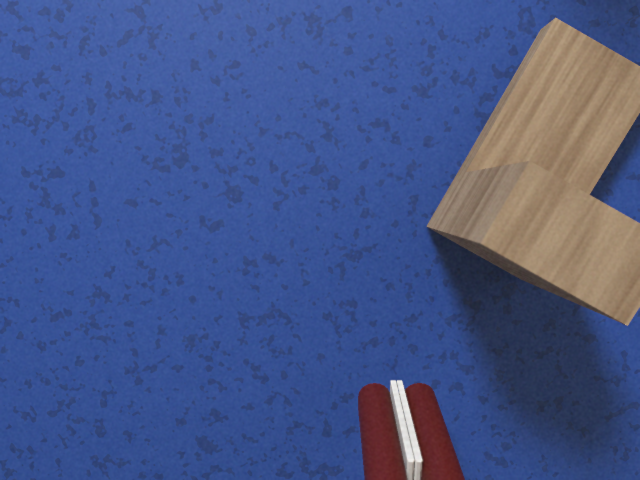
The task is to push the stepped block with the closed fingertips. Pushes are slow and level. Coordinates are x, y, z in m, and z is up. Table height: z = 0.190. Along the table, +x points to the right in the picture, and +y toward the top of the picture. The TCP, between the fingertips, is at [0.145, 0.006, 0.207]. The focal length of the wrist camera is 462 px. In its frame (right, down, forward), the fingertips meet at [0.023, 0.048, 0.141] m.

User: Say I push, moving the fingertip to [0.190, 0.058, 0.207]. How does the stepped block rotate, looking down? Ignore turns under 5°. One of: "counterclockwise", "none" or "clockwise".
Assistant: counterclockwise
